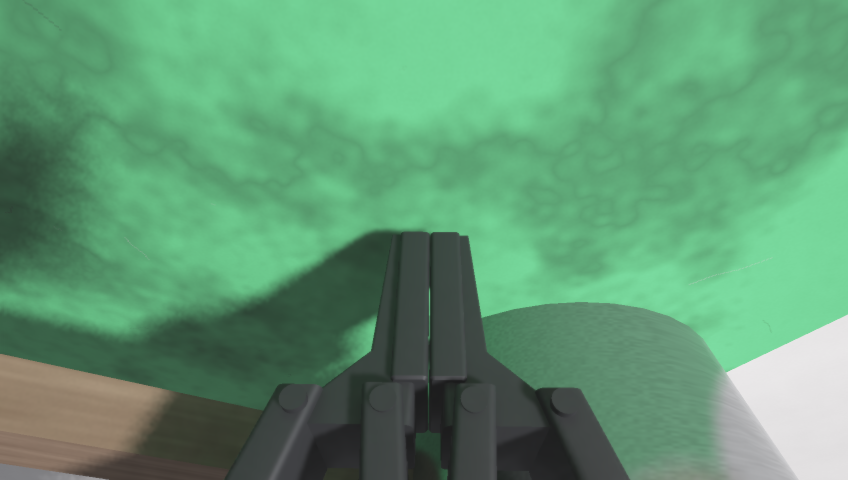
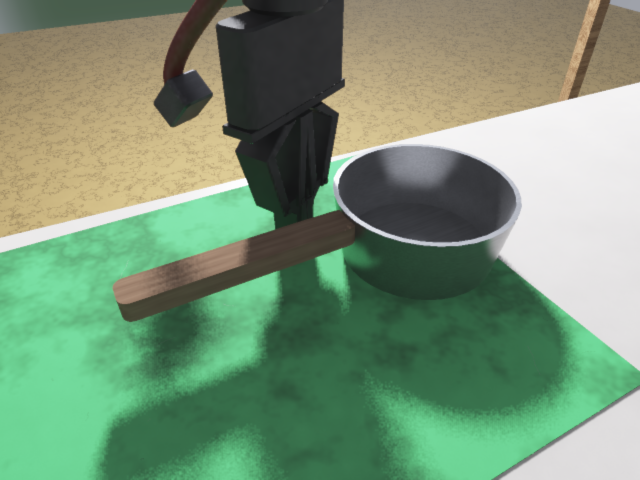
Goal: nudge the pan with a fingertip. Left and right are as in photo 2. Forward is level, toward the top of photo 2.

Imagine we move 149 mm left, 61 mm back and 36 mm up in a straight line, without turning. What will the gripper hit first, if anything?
Nothing
